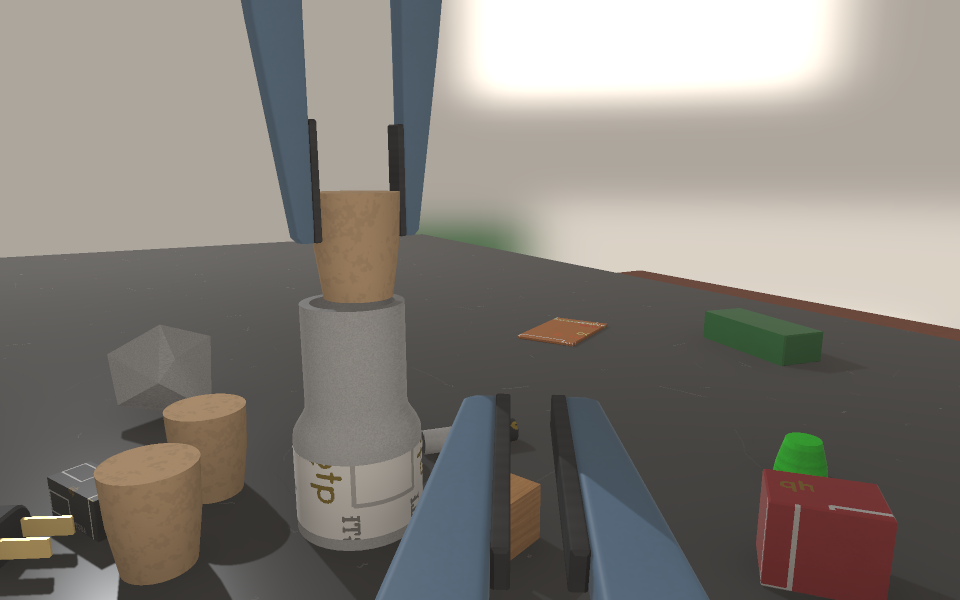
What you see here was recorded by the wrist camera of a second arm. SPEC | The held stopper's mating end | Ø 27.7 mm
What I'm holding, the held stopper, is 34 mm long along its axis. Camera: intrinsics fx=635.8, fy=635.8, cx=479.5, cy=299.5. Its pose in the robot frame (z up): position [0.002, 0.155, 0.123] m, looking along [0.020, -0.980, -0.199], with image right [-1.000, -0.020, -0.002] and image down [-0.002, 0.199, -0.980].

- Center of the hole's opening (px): (352, 300)
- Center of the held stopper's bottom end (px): (358, 296)
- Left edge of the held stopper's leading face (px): (323, 297)
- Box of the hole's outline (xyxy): [309, 293, 394, 309]
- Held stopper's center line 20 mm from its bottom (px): (356, 236)
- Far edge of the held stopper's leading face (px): (358, 290)
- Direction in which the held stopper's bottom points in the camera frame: [0.00, 0.98, 0.20]
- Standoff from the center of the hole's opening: 2.2 mm
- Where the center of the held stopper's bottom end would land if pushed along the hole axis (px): (358, 302)
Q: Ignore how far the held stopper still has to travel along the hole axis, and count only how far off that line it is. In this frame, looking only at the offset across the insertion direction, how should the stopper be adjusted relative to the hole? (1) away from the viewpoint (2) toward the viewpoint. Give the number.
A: 1
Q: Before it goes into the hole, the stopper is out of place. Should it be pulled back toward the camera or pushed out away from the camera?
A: Pushed out
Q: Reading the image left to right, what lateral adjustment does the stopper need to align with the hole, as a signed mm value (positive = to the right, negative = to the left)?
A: -2.1 mm
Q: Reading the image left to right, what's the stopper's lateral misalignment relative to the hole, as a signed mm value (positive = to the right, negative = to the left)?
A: +2.1 mm
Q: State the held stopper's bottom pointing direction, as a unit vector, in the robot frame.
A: [0.00, 0.00, -1.00]
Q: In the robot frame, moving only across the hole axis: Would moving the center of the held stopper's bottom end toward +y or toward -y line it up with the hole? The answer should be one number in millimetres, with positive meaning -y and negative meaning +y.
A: 2.7
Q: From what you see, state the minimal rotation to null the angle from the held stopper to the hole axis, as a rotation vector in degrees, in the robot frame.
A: [0, 0, 0]
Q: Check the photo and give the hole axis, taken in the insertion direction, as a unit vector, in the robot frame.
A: [0.00, 0.00, -1.00]
